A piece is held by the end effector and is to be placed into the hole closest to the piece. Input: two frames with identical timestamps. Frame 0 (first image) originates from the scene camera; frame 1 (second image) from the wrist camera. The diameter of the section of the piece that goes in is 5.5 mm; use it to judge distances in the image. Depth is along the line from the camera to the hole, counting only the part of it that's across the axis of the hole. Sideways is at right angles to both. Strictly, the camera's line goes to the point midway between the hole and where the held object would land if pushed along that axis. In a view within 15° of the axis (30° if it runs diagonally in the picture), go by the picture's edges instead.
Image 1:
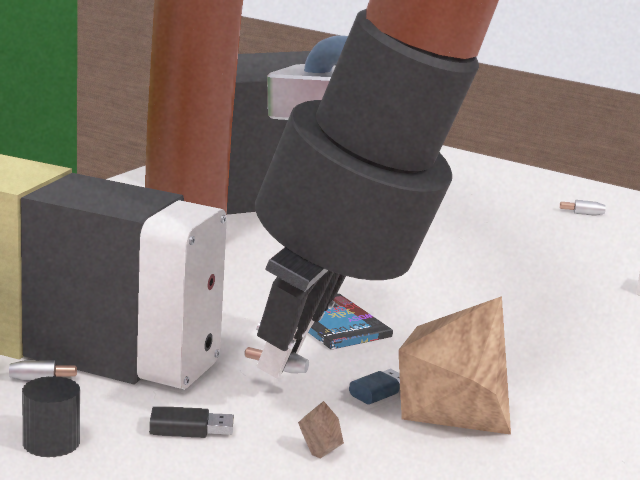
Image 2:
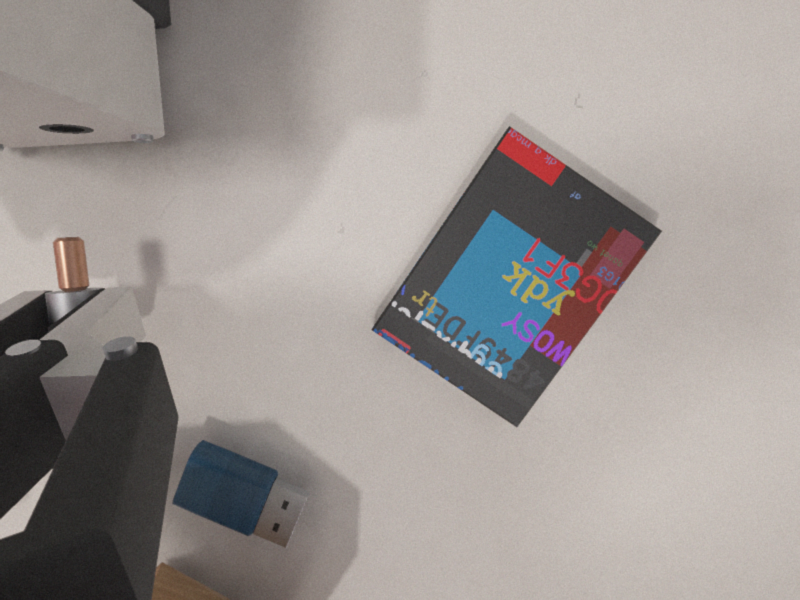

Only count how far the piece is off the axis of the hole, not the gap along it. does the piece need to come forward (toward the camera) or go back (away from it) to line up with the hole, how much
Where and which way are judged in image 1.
back, 2 mm

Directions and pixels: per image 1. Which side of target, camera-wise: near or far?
Near.

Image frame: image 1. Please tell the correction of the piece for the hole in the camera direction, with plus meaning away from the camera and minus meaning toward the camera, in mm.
+2 mm
